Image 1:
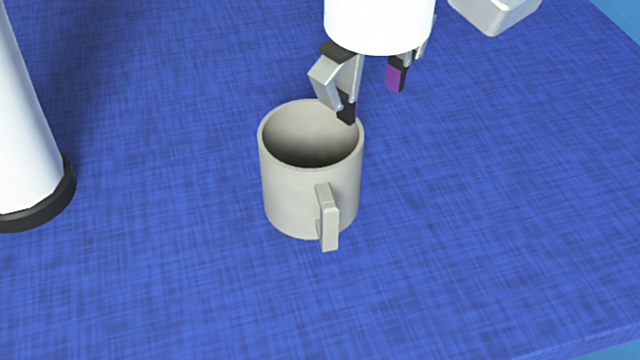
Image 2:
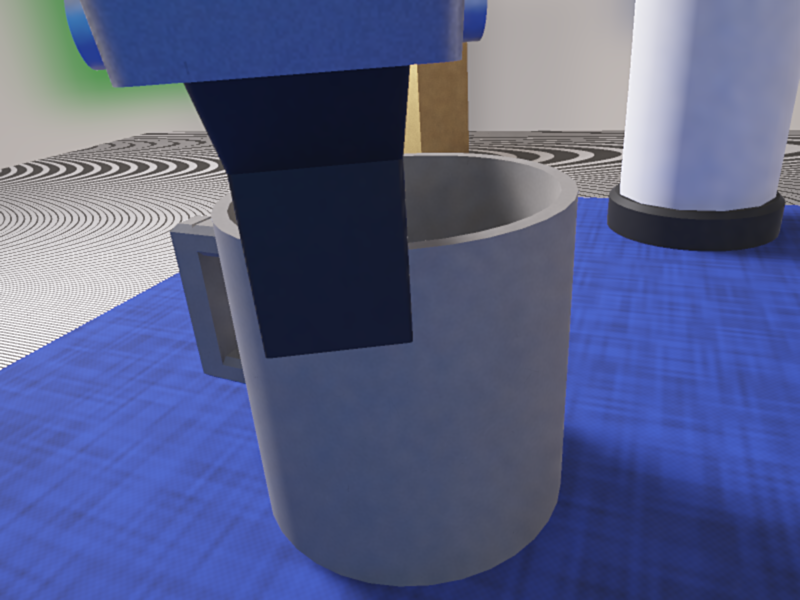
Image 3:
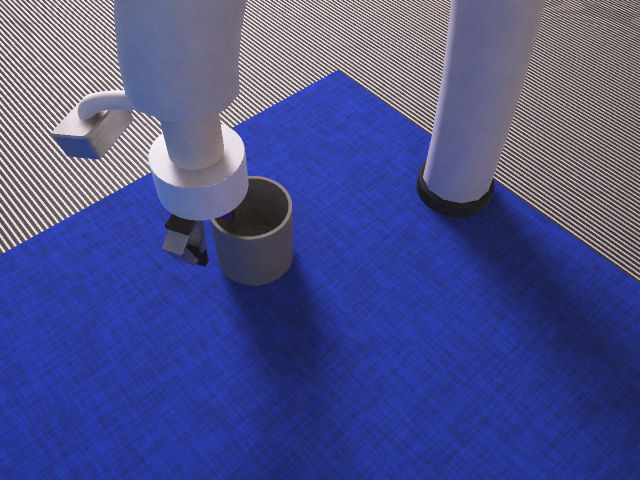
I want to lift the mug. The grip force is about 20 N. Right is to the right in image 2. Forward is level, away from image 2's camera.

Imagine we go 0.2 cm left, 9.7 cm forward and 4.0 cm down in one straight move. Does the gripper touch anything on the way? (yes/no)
yes
